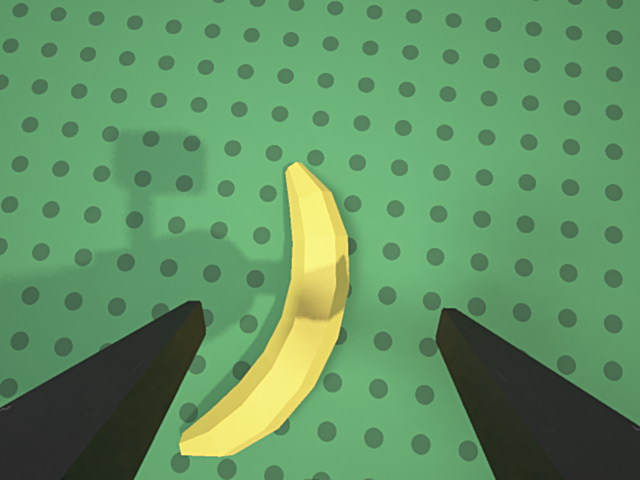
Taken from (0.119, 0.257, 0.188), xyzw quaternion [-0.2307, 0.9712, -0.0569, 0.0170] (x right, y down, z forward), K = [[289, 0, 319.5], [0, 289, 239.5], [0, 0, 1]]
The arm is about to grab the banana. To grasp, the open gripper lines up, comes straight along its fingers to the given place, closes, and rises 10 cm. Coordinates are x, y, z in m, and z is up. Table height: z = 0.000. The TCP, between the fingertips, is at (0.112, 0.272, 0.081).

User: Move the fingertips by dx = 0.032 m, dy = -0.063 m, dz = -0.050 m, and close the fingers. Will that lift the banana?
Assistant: No.
